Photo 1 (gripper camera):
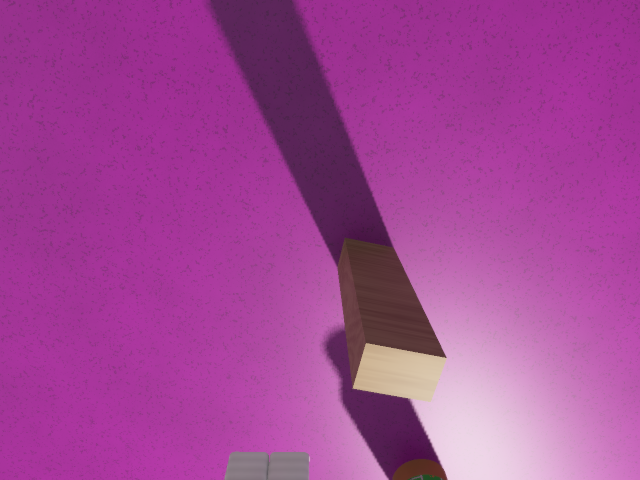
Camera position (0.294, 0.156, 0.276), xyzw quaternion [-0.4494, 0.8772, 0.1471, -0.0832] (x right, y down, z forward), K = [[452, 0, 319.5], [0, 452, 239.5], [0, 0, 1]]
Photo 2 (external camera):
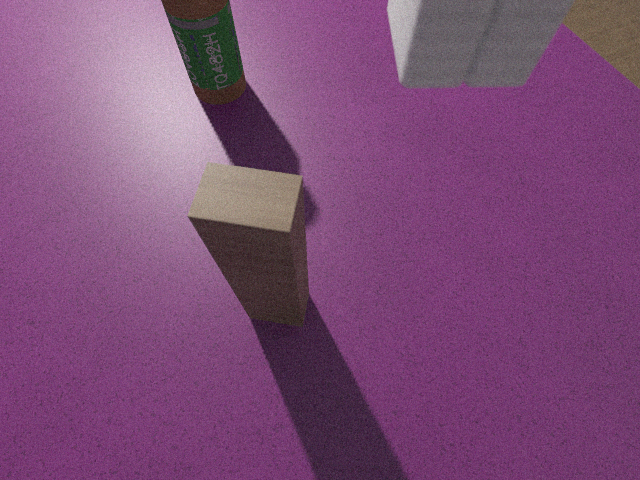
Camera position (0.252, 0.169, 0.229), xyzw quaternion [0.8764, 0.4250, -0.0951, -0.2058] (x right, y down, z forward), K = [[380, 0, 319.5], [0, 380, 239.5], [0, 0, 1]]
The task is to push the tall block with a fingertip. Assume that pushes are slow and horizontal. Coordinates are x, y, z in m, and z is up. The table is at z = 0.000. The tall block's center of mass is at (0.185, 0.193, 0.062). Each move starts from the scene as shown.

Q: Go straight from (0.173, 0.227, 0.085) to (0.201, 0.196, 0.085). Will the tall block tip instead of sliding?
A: Yes

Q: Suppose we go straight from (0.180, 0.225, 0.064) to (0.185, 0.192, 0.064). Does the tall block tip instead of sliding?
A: Yes
